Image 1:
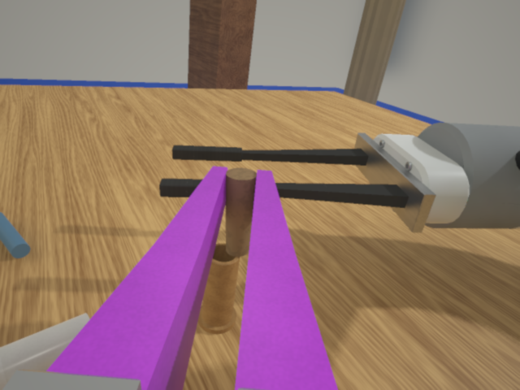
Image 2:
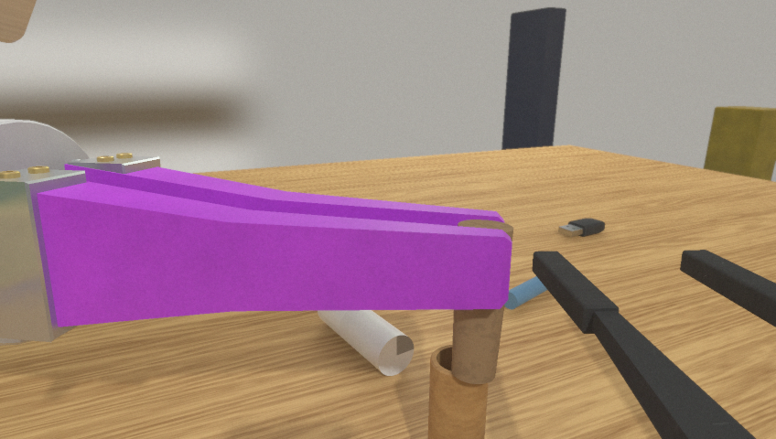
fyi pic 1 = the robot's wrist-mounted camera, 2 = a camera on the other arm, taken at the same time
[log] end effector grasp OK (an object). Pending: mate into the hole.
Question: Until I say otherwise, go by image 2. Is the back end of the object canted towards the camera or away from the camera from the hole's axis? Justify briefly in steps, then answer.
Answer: Tip at (473, 372)
30 mm back along its center line: (482, 257)
If it were straight, that would be at (480, 259)
The difference has a component of 2.7 px away from the camera
At about 1.53 px/mm, that's 2.7 / 1.53 = 1.8 mm
Its back end leans asin(1.8 / 30) = 3° that way, so its tip points towards the camera
Answer: away
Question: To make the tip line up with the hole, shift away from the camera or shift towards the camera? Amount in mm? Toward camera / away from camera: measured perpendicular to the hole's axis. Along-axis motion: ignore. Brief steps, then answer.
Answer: Image 2: tip at (473, 372), hole at (459, 359)
Image 1: tip at (237, 249), hole at (223, 253)
Let g be the gap along the axis, d the offset away from image 2's camera, and s the offset to the right in image 2
s ≈ 3.6 mm
In image 2 it looks -2.8 mm out along the axis: 0.85 g + 0.53 d - 0.01 s = -2.8
In image 1 it looks 6.4 mm across the axis (right is positive): -0.99 d + 0.11 s = 6.4
Solving: g = 0.5 mm, d = -6.1 mm
Answer: away, 6.1 mm
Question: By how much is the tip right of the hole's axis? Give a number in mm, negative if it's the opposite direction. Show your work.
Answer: Tip at (473, 372), hole at (459, 359)
Gap along the axis ≈ 0.5 mm
Pushed straight in, it lands at (473, 373)
Its miss has a component of 14.1 px right
Scale that way ≈ 3.97 px/mm
Offset = 14.1 / 3.97 = 3.6 mm
Answer: +3.6
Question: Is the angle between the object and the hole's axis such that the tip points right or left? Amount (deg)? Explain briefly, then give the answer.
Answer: Tip at (473, 372)
30 mm back along its center line: (482, 257)
If it were straight, that would be at (480, 259)
The difference has a component of 2.7 px right
At about 4.36 px/mm, that's 2.7 / 4.36 = 0.6 mm
Its back end leans asin(0.6 / 30) = 1° that way, so its tip points left
Answer: left, 1°
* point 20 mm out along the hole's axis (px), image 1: (226, 215)
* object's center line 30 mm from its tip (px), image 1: (240, 190)
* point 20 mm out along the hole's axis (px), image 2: (463, 289)
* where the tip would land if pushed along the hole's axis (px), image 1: (237, 250)
